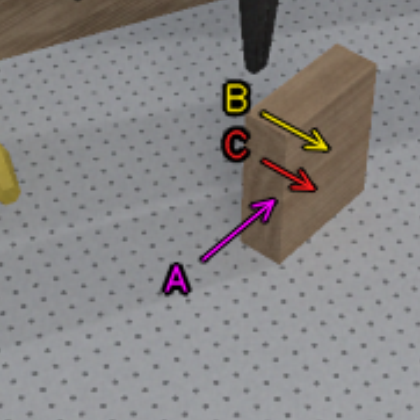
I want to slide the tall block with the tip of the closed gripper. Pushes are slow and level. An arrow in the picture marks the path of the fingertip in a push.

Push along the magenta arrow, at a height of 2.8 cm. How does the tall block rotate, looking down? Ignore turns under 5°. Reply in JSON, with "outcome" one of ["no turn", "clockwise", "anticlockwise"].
{"outcome": "no turn"}
